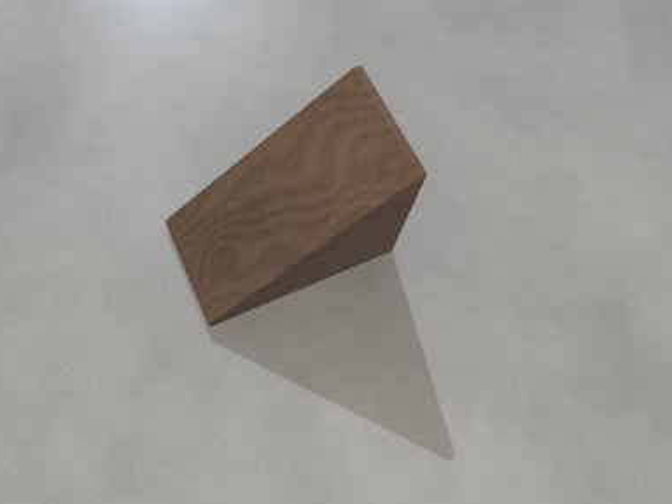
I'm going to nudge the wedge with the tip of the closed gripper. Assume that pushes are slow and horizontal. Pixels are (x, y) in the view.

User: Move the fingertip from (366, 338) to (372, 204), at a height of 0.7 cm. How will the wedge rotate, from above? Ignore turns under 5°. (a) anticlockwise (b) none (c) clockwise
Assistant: a
